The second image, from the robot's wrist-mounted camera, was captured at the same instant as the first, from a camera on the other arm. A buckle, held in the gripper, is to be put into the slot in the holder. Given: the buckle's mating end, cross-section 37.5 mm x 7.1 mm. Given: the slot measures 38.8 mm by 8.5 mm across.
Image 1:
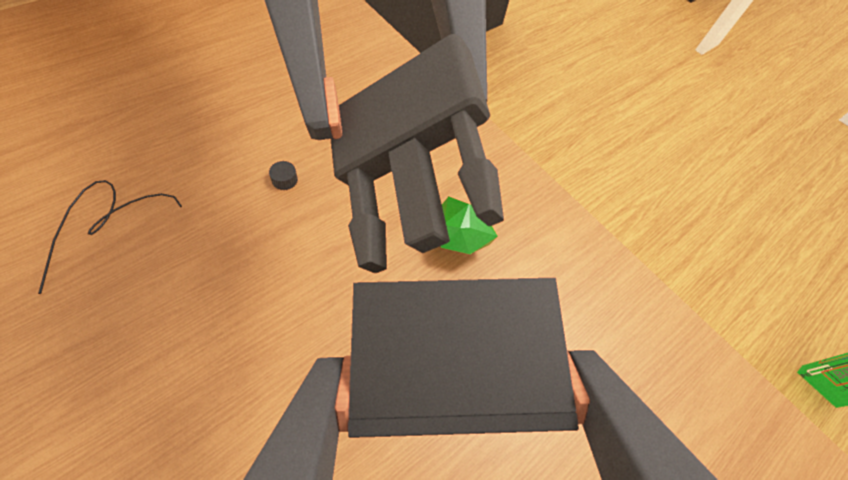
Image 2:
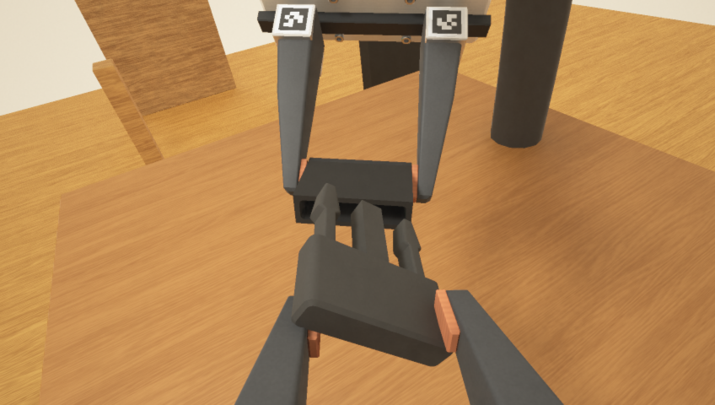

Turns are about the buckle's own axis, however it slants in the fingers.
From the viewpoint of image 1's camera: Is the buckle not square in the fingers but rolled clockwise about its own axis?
No
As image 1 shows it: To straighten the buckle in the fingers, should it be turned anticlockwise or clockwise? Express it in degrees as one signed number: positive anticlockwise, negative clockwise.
-31
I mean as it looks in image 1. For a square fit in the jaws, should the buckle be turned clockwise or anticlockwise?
Clockwise
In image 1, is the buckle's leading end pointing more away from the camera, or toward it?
Toward
